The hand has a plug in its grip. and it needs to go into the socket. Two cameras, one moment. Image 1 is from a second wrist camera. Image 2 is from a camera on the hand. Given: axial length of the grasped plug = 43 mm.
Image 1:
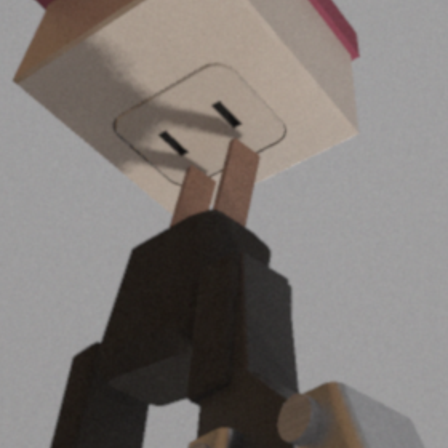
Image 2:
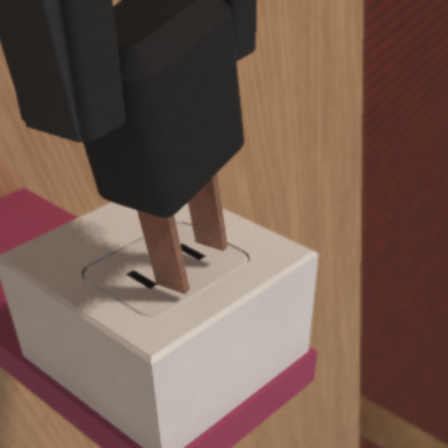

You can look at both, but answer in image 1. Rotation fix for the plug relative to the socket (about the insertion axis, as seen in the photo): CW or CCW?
CW
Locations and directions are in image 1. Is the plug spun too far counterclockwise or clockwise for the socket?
Counterclockwise
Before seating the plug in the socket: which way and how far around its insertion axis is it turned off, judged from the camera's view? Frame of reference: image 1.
counterclockwise 11°
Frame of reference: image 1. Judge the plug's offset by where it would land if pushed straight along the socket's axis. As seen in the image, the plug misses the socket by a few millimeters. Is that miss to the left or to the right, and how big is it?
To the right, 5.0 mm
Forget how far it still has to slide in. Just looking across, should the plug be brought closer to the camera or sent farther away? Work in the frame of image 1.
closer
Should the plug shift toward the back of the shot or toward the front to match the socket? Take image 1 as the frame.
Toward the front
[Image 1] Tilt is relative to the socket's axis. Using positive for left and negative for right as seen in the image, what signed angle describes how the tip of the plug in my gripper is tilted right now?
-7°
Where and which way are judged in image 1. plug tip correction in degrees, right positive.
-7
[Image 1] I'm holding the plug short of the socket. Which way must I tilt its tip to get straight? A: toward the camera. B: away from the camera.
B
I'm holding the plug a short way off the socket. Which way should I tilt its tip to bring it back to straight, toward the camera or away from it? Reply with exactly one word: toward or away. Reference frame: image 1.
away
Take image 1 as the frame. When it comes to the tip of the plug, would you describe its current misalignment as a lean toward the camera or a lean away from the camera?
Toward
